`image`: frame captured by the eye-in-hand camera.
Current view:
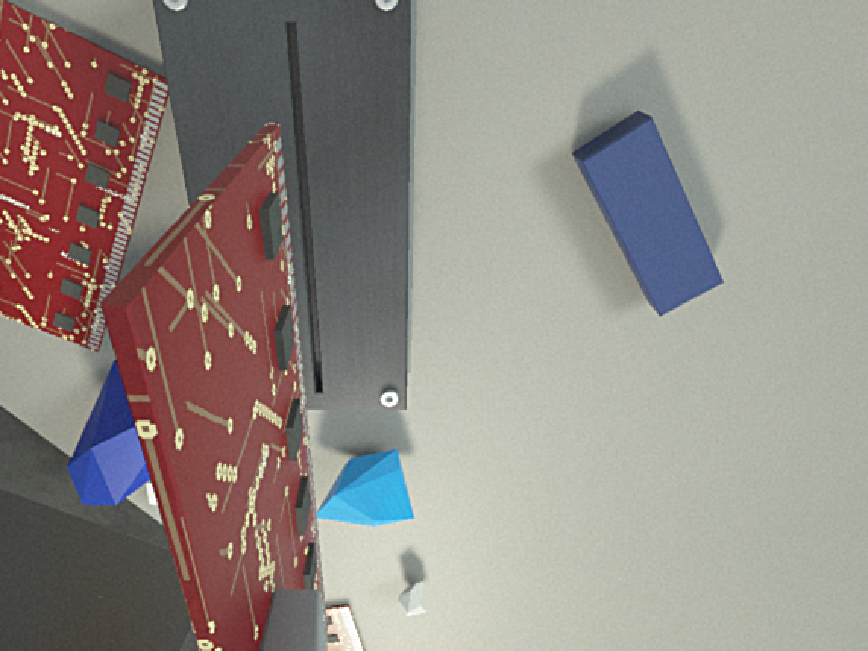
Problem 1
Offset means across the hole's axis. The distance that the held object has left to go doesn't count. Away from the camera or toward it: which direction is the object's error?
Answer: Away from the camera.
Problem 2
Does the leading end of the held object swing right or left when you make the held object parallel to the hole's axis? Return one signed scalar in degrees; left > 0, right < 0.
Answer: 0
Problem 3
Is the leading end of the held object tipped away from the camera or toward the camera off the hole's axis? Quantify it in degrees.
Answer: Toward, 1°
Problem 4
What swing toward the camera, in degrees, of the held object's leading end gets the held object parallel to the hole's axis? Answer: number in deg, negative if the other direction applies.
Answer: -1
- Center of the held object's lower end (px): [305, 446]
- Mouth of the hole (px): [306, 236]
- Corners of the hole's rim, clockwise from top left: [286, 33], [295, 33], [321, 386], [314, 386]
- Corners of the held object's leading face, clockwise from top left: [268, 146], [281, 146], [327, 625], [319, 625]
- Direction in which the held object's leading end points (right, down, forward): [0.00, -0.53, 0.85]
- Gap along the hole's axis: 78.6 mm
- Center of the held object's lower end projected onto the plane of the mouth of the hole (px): [342, 265]
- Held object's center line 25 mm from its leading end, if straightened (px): [280, 569]
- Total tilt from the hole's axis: 1°
